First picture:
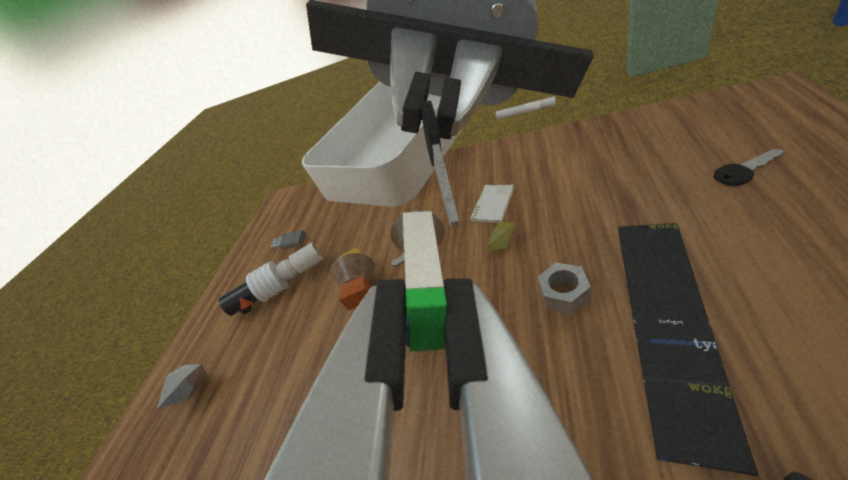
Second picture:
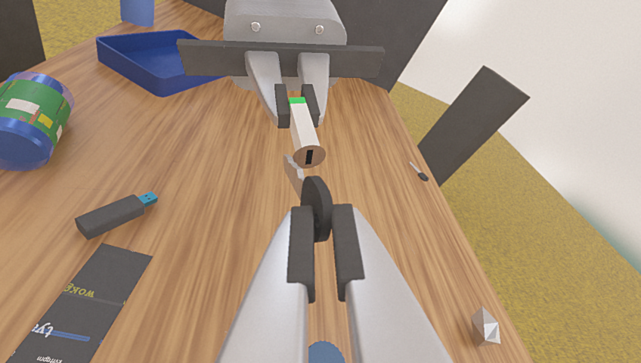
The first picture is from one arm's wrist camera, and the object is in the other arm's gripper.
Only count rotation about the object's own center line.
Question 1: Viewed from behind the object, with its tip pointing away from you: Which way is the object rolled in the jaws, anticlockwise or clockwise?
clockwise

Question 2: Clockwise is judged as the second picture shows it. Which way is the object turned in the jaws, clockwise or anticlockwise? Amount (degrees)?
clockwise, 11 deg

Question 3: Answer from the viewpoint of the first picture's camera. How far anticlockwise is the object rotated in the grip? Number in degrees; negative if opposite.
11

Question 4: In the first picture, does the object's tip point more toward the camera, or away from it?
toward
